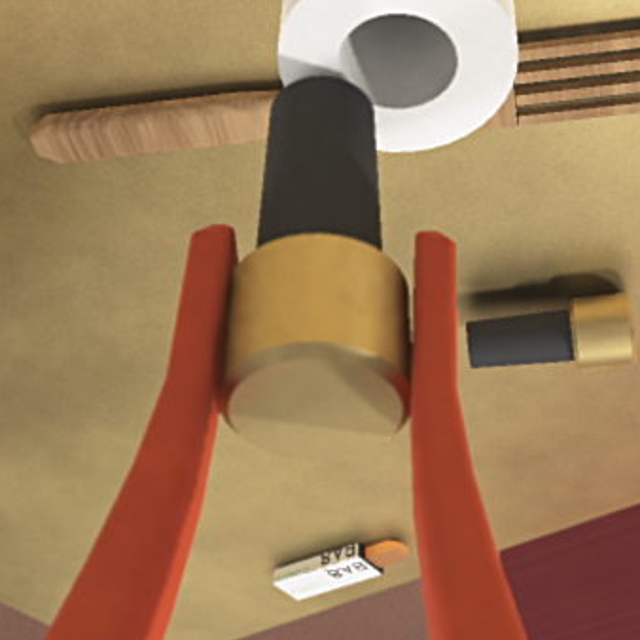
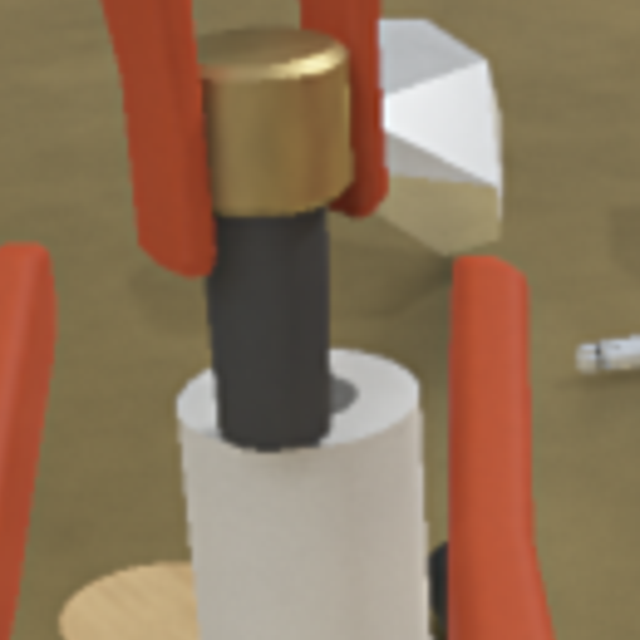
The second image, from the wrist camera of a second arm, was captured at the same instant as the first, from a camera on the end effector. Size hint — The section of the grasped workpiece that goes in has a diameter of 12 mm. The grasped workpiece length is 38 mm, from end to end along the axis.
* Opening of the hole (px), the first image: (397, 62)
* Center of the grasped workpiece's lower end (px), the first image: (322, 117)
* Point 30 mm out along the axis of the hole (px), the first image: (397, 286)
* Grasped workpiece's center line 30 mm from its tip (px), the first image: (317, 340)
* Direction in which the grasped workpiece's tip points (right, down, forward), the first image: [-0.03, -0.76, 0.65]
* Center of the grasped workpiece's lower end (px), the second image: (275, 428)
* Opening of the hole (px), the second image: (298, 396)
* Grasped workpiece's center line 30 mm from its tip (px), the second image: (258, 129)
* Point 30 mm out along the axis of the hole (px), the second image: (279, 111)
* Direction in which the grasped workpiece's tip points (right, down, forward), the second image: [0.03, 0.92, 0.39]
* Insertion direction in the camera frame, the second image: [0.04, 0.91, 0.41]
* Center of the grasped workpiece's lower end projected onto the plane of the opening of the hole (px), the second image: (276, 439)
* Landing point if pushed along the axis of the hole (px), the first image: (322, 109)

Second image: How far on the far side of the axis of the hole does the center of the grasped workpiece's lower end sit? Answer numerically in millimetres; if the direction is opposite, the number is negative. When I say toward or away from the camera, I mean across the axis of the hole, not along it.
-9.7

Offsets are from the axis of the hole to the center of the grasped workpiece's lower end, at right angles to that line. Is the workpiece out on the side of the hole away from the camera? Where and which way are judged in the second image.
No

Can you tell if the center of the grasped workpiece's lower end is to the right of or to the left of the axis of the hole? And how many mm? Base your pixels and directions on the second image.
Left, 2.5 mm

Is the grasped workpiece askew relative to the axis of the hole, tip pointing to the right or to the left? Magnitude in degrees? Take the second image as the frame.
Left, 1°

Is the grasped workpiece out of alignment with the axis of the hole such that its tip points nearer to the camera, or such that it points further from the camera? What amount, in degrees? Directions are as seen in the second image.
Nearer, 1°

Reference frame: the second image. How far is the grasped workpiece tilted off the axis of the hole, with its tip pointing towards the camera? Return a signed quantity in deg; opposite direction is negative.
1
